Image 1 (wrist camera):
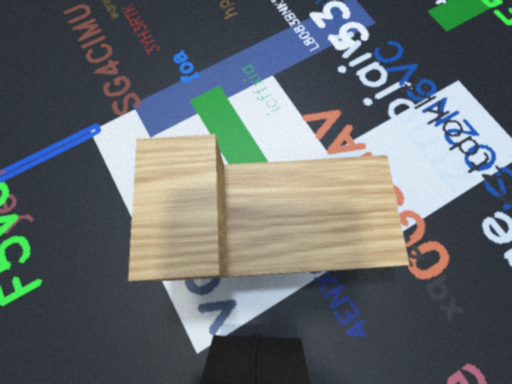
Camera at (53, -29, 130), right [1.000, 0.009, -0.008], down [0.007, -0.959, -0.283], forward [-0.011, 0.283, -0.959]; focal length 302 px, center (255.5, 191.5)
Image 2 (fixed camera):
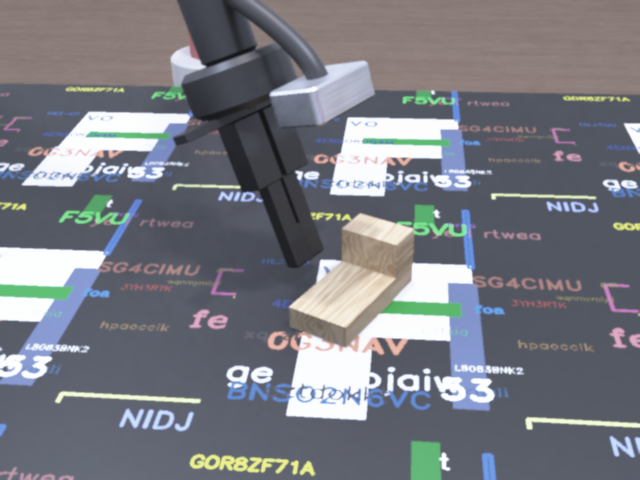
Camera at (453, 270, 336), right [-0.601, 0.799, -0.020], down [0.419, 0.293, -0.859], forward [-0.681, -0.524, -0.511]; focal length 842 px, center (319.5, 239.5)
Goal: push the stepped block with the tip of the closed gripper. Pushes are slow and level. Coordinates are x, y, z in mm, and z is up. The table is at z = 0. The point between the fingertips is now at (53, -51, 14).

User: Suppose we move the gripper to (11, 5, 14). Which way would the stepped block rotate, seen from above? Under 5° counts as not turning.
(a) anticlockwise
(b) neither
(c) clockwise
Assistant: c

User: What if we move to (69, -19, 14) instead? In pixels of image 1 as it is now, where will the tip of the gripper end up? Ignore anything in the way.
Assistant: (300, 252)
